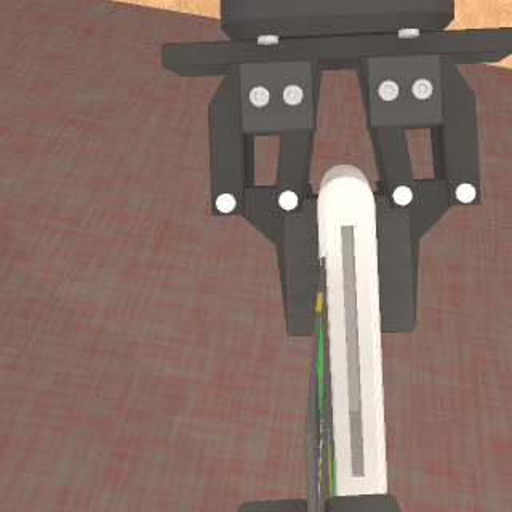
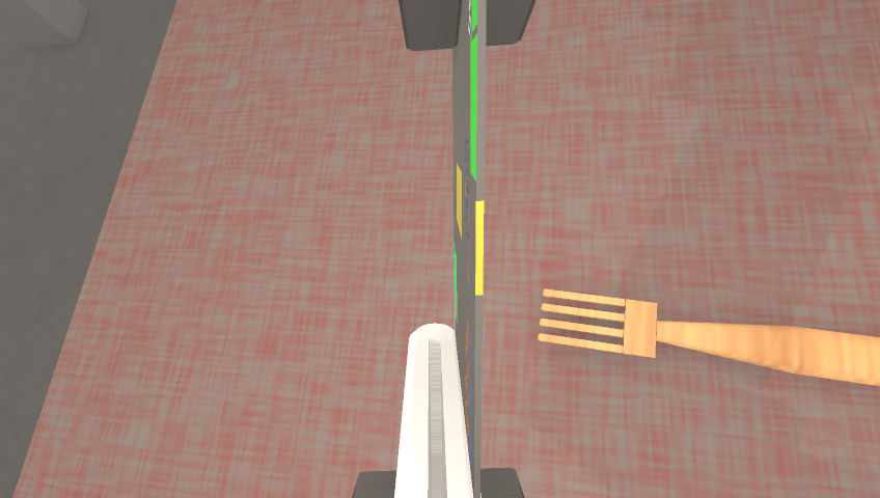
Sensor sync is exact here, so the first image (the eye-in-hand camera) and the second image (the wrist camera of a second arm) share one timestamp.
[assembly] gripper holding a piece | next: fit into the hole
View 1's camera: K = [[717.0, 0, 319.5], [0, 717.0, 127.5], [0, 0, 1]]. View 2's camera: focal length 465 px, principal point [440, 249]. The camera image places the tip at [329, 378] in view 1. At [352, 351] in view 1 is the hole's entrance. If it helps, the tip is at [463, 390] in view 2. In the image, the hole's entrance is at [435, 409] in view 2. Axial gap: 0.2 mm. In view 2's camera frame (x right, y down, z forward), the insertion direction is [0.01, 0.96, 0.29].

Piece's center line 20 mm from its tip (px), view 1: [328, 417]
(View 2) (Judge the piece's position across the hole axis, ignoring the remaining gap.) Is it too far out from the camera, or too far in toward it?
Too far out from the camera, 5.8 mm.
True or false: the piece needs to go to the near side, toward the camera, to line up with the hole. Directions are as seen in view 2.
True
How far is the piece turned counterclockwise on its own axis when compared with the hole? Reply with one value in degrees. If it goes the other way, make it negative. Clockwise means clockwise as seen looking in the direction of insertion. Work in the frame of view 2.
0
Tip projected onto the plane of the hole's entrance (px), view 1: [329, 378]
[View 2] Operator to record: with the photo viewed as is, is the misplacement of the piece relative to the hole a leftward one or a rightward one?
Rightward
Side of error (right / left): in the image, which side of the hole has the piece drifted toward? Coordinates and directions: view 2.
Right
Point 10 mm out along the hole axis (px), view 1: [353, 368]
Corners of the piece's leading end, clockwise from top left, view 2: [454, 330], [458, 330], [479, 494], [473, 494]
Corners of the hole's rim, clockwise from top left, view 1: [340, 225], [353, 225], [364, 476], [351, 477]
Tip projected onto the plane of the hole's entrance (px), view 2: [463, 391]
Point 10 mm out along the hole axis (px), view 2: [434, 361]
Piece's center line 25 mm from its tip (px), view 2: [463, 269]
